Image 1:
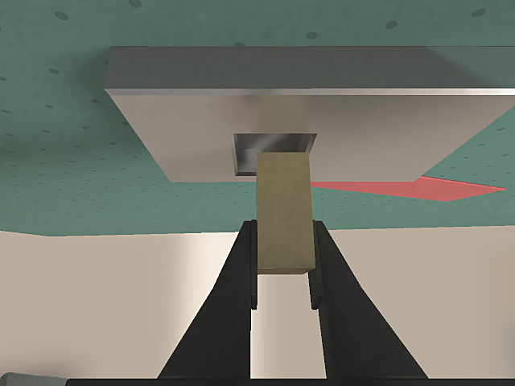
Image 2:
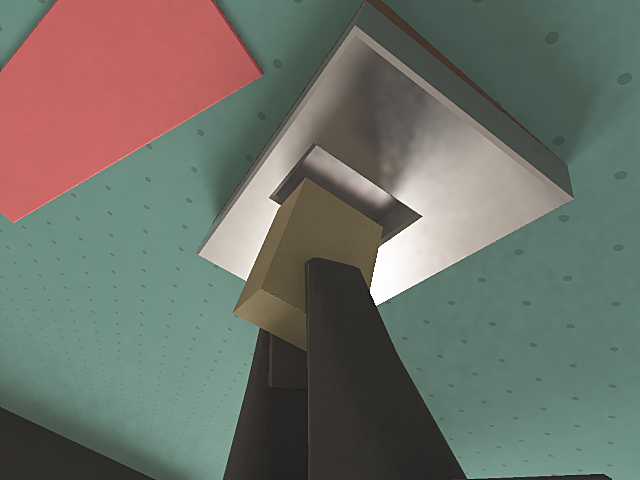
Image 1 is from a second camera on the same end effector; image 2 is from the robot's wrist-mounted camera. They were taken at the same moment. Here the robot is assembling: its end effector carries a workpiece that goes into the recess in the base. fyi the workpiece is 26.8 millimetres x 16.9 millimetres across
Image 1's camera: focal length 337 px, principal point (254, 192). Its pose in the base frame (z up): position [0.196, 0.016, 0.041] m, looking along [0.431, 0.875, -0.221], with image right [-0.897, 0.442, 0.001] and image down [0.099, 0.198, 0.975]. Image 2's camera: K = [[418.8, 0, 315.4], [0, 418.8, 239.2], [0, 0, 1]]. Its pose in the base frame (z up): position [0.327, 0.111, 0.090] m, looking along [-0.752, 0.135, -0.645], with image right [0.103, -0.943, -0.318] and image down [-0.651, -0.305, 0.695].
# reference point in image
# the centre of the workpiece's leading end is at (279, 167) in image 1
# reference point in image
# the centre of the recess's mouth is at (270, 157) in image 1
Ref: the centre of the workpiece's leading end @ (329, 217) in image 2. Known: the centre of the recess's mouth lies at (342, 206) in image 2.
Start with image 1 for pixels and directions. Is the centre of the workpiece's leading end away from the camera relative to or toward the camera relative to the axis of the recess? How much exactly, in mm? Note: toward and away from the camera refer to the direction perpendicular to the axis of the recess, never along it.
1.7 mm away
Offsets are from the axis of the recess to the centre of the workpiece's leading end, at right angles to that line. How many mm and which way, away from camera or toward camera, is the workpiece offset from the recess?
1.7 mm away from the camera.
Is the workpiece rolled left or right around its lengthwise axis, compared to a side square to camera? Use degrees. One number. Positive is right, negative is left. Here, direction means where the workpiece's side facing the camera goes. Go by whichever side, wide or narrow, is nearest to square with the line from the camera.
5
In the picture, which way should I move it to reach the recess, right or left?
left
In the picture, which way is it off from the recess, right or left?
right
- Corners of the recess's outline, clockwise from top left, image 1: (233, 135), (312, 135), (298, 174), (238, 174)
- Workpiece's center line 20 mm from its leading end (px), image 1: (281, 221)
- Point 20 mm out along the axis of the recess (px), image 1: (271, 211)
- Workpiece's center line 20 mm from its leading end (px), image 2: (312, 271)
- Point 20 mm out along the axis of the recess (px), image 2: (326, 259)
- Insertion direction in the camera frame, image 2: [0.25, -0.74, 0.62]
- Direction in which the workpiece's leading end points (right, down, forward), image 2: [0.25, -0.74, 0.62]
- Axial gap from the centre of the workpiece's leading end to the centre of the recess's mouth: 3.2 mm
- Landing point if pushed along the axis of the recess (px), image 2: (332, 210)
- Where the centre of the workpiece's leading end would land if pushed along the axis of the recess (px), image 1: (279, 159)
